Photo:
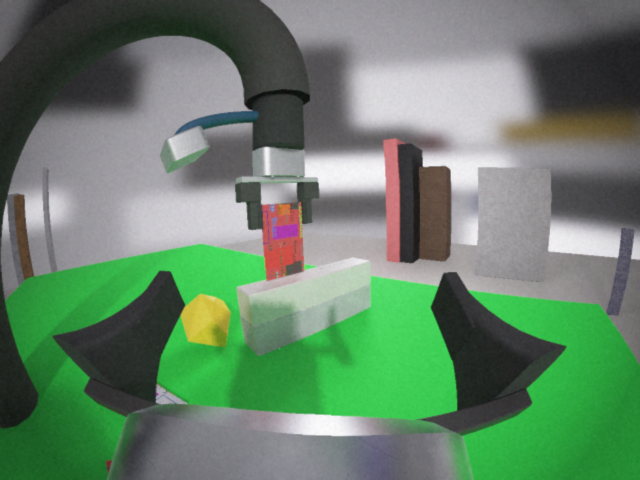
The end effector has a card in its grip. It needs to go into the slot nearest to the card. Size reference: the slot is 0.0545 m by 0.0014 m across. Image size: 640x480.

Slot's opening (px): (284, 278)
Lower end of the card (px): (286, 276)
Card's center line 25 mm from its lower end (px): (284, 255)
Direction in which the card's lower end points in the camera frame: [0.04, 0.99, 0.16]
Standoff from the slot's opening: 3.5 mm
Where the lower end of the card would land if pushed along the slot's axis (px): (286, 278)
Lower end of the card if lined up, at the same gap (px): (284, 275)
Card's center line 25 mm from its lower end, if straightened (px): (284, 255)
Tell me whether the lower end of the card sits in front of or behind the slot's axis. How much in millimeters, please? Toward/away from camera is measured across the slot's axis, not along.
Can't tell exactly from this view: probably between 16.0 mm in front and 1.0 mm behind. I'd look again from closer, or from another side.
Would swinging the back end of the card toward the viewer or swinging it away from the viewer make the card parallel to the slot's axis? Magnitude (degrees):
0°
